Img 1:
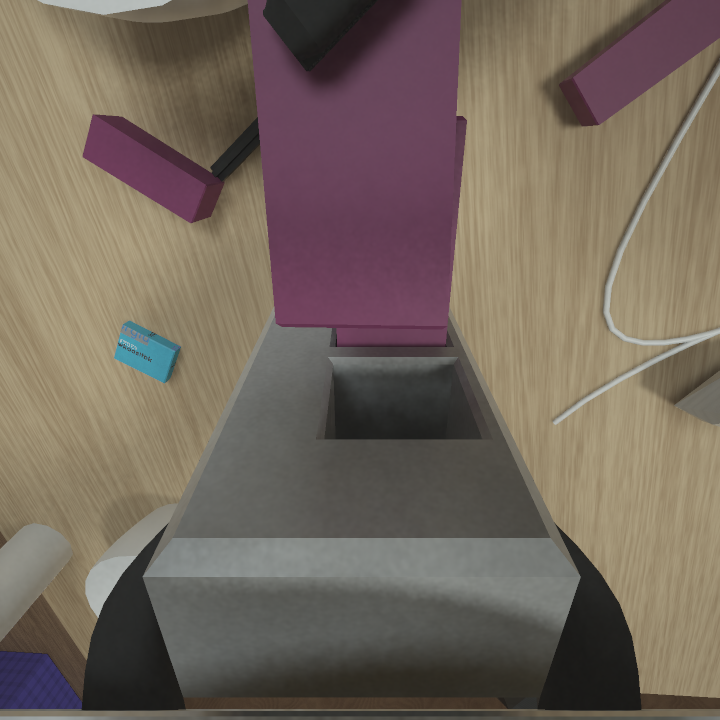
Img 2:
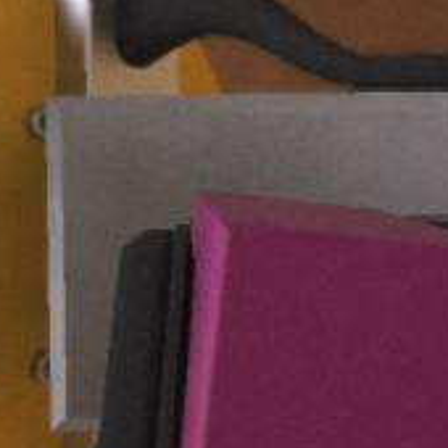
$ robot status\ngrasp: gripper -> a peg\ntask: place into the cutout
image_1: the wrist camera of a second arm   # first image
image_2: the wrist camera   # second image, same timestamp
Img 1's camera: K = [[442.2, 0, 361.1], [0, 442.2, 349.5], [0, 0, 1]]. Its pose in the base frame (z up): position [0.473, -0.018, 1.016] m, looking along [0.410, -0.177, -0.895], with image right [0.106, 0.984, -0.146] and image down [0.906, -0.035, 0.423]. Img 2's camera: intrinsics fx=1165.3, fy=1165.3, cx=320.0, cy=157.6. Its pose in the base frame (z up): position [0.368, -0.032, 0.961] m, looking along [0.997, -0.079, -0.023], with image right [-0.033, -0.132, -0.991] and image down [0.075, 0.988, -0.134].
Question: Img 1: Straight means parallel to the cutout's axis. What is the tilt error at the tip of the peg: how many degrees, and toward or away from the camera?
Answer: 8° toward the camera
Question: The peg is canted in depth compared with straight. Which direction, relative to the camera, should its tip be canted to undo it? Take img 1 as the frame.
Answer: Away from the camera
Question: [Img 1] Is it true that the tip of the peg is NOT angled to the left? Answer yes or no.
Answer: yes
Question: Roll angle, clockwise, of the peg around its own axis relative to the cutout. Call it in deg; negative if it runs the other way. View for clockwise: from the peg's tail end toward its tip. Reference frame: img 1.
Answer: 7
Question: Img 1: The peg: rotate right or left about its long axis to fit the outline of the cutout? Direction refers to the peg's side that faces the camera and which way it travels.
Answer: right
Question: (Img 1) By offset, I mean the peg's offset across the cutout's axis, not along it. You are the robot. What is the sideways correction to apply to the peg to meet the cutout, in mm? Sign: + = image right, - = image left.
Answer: +4.3 mm
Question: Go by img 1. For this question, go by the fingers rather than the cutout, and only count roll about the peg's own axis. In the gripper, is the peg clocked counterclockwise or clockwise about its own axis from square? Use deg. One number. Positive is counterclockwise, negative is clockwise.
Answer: -7
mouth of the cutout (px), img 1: (397, 391)
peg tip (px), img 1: (369, 309)
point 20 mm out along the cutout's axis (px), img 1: (403, 256)
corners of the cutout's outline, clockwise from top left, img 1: (333, 359), (454, 359), (483, 434), (323, 434)
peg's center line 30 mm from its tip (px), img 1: (365, 44)
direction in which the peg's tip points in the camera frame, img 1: [0.02, 0.95, 0.32]
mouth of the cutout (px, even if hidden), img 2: (282, 309)
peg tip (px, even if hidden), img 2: (277, 289)
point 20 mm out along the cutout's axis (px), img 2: (274, 342)
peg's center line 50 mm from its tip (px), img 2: (350, 384)
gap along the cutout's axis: 12.9 mm
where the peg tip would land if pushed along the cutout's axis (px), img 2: (282, 273)
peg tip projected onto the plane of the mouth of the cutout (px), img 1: (368, 391)
